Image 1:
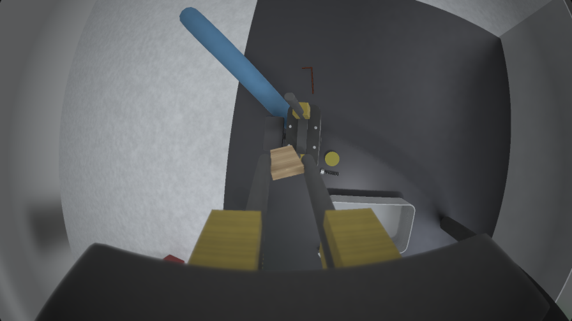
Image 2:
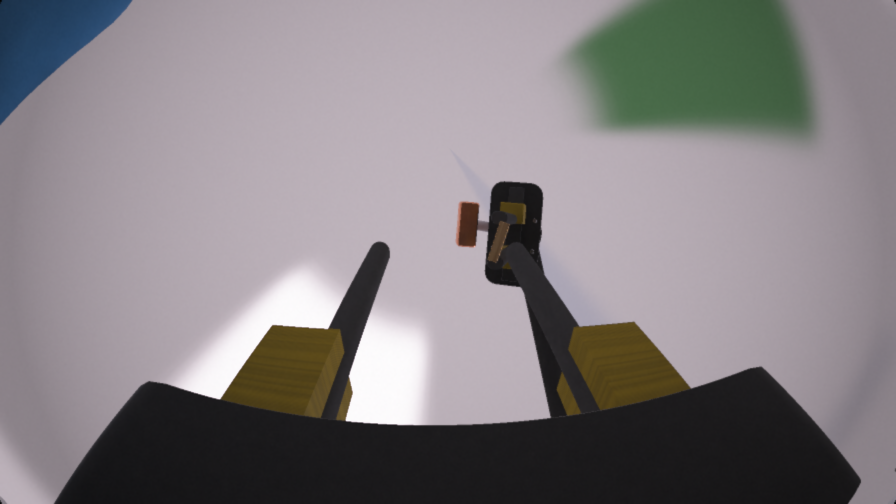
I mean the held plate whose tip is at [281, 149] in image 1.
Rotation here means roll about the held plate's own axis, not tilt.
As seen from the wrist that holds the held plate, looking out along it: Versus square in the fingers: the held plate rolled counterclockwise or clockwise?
Counterclockwise
